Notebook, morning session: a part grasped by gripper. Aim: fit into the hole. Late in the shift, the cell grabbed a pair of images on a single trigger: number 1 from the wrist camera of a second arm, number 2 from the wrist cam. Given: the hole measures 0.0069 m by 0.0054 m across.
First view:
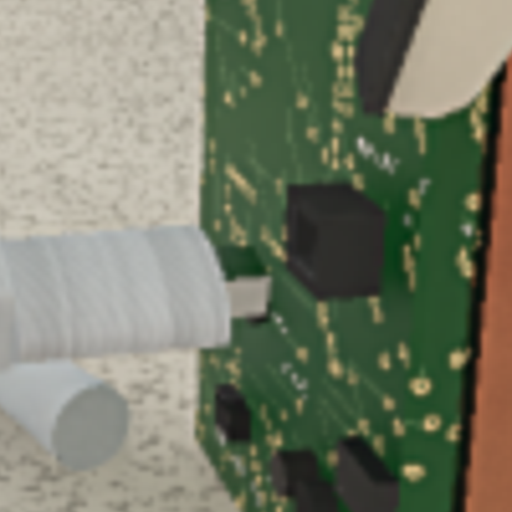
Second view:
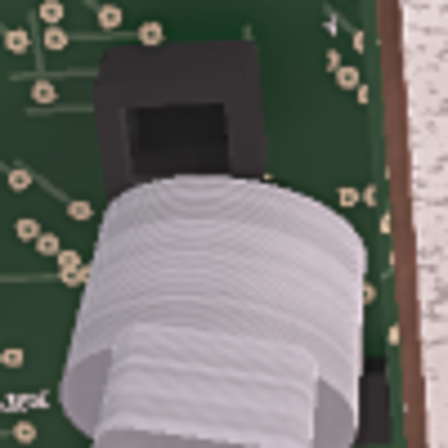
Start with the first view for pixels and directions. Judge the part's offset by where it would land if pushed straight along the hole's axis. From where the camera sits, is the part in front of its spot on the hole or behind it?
in front
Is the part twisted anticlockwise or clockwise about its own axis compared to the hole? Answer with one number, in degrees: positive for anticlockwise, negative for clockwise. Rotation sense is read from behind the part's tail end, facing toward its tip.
-13
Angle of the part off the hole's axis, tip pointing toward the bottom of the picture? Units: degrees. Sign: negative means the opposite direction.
0
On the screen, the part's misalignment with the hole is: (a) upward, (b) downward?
(b) downward
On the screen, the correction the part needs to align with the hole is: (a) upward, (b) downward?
(a) upward
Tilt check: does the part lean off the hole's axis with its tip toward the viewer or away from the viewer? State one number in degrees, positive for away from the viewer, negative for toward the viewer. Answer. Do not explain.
0
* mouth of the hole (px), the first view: [302, 242]
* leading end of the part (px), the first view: [259, 278]
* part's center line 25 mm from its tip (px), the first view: [17, 299]
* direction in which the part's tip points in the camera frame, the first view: [0.99, -0.08, 0.13]
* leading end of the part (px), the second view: [239, 203]
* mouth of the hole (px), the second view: [177, 143]
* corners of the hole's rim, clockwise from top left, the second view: [123, 110], [223, 105], [230, 175], [132, 179]
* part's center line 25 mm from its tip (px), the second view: [211, 398]
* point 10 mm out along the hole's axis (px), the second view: [164, 208]
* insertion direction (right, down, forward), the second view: [0.01, -0.51, 0.86]
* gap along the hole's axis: 6.2 mm
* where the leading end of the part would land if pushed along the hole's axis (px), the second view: [245, 163]
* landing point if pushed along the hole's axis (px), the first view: [317, 273]
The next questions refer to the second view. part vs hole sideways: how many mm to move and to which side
4.9 mm, left
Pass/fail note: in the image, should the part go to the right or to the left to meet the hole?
To the left
